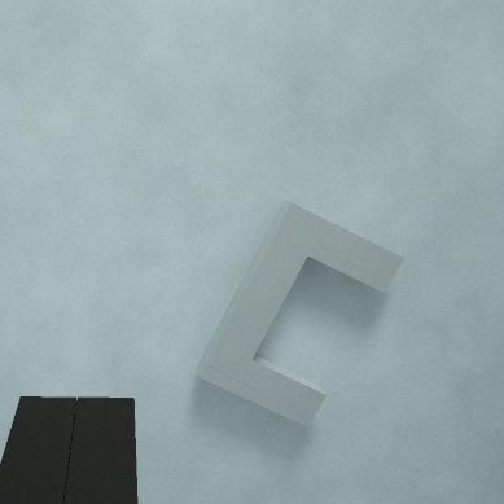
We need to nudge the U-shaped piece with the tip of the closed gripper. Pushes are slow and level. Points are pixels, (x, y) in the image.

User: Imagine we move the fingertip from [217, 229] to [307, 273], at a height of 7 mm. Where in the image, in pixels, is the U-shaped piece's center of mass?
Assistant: [284, 309]

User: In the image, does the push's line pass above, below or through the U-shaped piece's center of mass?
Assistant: Above it

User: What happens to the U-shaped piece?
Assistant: It slides, and turns clockwise by about 35° (seen from above).
